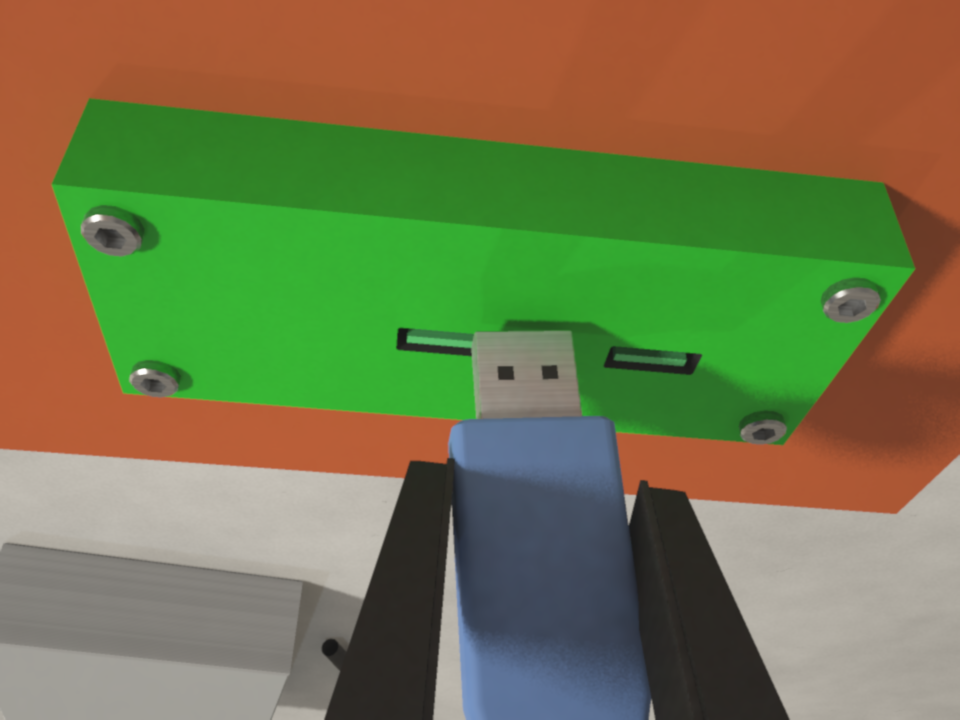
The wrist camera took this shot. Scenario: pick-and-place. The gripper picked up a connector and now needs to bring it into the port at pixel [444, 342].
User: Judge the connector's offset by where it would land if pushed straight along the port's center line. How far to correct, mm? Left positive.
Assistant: 9.7 mm

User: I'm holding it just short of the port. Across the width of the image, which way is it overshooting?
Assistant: To the right.

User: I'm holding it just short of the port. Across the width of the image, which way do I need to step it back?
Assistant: To the left.

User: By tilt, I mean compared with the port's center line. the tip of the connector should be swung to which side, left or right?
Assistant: right

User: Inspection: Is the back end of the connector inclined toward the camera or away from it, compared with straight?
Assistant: The back end is inclined 12° away from the camera.

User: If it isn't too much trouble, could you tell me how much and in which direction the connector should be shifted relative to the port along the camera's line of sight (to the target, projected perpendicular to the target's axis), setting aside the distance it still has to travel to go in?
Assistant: 4.9 mm away from the camera
